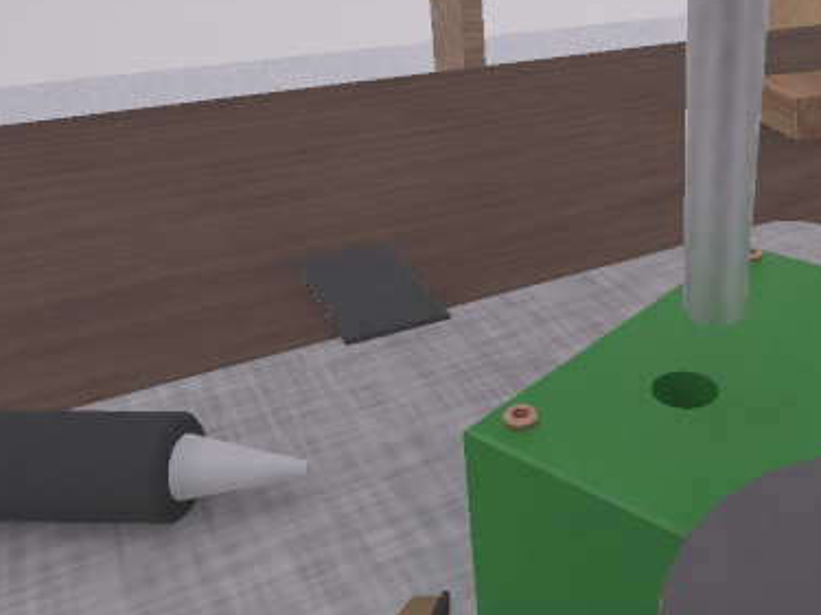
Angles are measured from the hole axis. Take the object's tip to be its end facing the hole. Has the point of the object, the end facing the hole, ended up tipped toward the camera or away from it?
Away from it
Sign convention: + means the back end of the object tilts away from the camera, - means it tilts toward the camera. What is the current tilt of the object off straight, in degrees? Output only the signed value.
-17
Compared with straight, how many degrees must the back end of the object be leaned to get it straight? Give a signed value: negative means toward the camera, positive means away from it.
+17°
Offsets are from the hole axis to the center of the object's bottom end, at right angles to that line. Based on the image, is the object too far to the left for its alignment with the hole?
No
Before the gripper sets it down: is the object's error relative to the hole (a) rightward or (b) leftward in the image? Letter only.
a
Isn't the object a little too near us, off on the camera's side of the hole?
Yes
